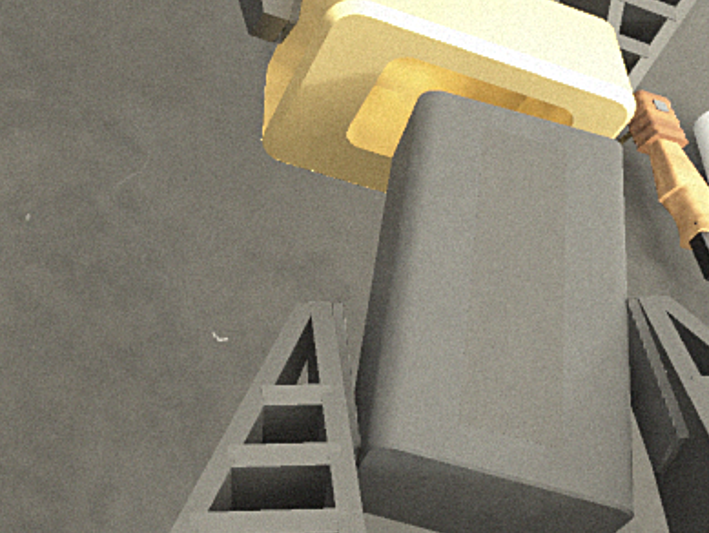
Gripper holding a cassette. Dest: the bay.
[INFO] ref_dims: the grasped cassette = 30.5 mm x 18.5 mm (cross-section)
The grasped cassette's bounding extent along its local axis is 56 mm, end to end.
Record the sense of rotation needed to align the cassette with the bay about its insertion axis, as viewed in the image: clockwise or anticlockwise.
clockwise
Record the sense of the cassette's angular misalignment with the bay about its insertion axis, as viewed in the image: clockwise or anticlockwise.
anticlockwise
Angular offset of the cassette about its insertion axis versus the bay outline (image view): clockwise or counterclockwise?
counterclockwise
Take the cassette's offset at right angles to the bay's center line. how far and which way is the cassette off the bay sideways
6 mm right
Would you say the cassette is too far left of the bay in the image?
No
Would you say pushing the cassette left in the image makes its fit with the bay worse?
No
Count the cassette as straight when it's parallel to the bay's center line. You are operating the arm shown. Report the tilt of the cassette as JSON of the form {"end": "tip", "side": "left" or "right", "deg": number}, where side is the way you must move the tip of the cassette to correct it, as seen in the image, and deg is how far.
{"end": "tip", "side": "left", "deg": 9}
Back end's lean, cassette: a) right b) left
b
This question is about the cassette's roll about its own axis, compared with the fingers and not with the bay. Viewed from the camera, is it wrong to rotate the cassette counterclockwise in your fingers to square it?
No
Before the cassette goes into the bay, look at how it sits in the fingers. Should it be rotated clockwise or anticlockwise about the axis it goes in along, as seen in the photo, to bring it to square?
It should be rotated anticlockwise.
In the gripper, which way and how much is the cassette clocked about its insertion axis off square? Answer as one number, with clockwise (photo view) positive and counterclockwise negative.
8°
